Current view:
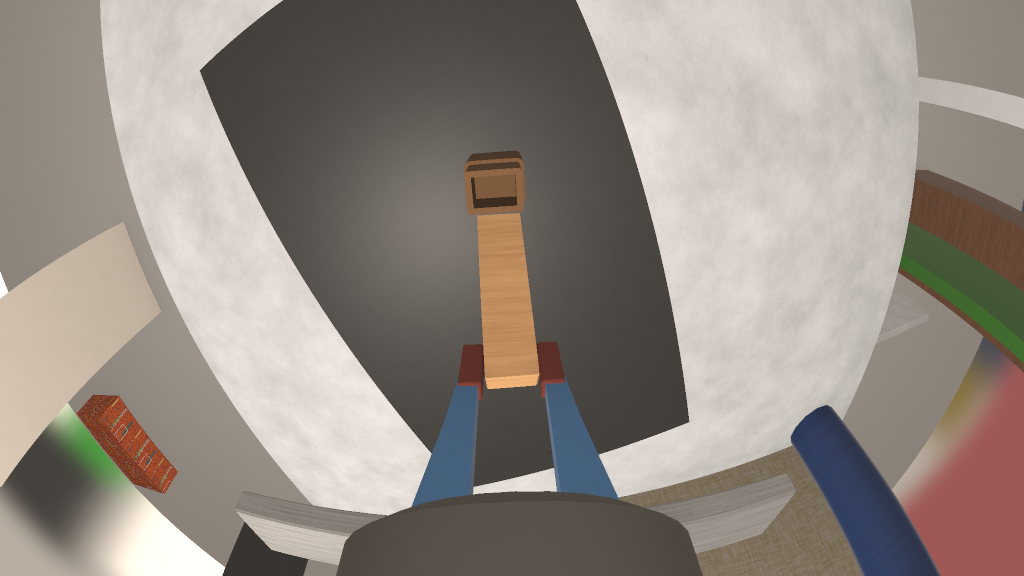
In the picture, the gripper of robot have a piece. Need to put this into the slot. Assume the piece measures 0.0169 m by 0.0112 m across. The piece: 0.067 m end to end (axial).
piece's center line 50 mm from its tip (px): [508, 335]

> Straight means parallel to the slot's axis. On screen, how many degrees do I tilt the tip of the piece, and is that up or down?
32°, down

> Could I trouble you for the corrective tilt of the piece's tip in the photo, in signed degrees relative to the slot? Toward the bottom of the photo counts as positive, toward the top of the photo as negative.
+32°
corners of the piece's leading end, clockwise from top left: [478, 215], [518, 212], [517, 228], [480, 231]

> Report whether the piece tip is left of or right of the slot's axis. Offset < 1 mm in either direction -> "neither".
right

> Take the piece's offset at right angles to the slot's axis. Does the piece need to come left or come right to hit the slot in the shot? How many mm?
Left, 2.3 mm
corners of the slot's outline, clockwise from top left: [470, 177], [515, 174], [517, 205], [473, 208]

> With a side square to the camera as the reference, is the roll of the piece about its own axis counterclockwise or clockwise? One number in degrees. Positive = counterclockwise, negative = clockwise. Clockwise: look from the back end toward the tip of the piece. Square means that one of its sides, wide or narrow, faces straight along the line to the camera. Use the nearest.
-2
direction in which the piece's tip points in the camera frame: [-0.08, -0.85, 0.52]
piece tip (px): [498, 222]
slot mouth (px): [494, 191]
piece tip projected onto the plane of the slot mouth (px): [499, 204]

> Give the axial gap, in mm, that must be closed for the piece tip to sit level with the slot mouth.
Hard to tell from nearly end-on: about 23 to 42 mm. A look from the side would help.

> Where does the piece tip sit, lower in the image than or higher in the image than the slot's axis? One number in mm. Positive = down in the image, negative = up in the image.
6.5
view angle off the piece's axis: 50°
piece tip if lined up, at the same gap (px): [492, 207]

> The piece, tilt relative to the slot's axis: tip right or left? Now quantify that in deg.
left, 4°
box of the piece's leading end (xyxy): [478, 212, 518, 231]
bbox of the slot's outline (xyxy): [470, 174, 517, 208]
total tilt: 32°
